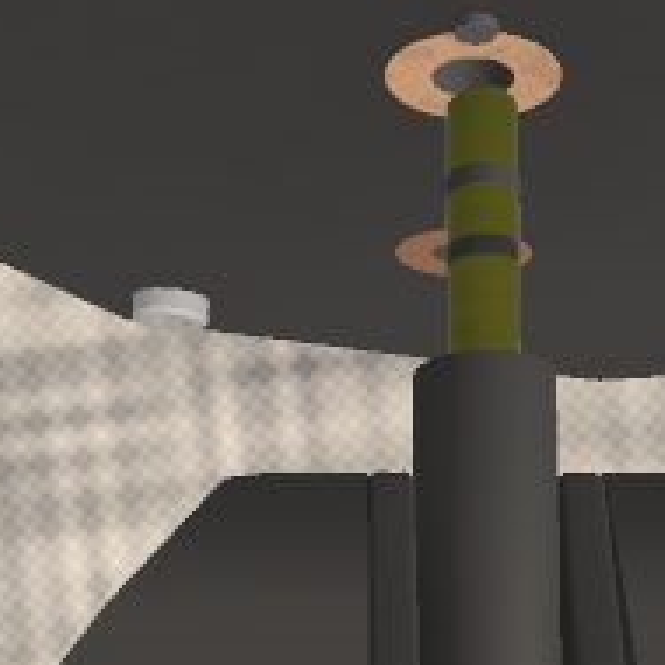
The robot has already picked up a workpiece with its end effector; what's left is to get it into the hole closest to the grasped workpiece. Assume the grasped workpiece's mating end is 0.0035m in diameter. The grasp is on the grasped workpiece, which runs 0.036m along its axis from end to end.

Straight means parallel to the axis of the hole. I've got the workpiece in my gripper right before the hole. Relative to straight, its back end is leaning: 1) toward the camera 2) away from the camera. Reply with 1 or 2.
1

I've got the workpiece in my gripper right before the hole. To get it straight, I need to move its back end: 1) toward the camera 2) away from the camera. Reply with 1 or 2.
2

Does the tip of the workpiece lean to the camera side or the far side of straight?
It leans to the far side, by 5°.

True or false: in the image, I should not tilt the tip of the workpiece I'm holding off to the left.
True

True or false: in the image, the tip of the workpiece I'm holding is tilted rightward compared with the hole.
False

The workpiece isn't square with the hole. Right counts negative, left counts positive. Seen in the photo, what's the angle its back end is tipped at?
-2°
